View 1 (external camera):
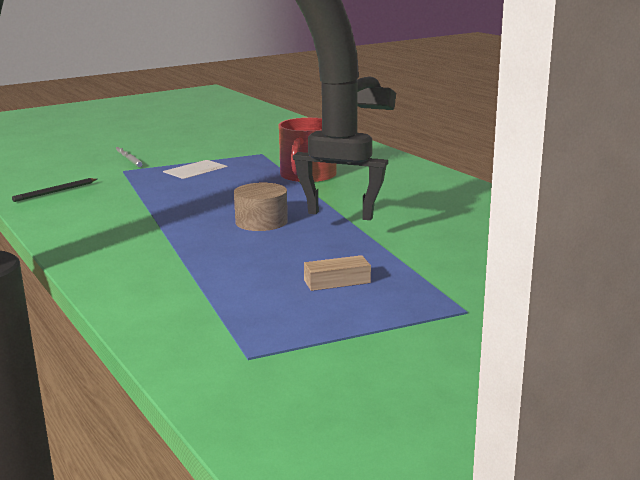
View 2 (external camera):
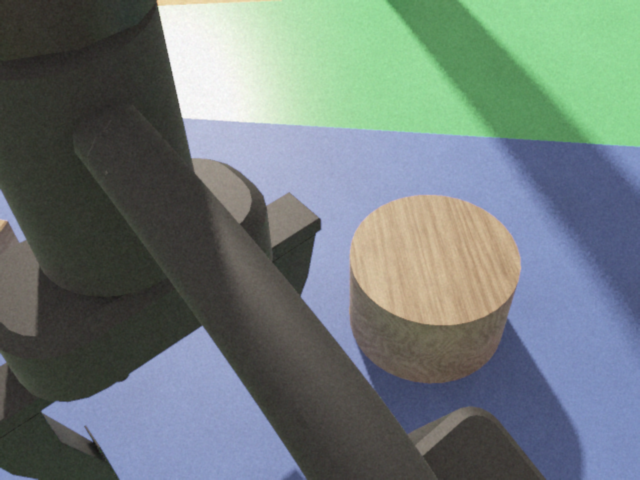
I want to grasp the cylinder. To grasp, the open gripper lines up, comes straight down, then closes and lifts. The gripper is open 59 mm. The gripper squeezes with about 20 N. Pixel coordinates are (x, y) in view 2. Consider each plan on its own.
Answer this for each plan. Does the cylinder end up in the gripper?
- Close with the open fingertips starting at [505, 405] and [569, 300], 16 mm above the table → No.
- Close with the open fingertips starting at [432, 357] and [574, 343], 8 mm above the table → No.
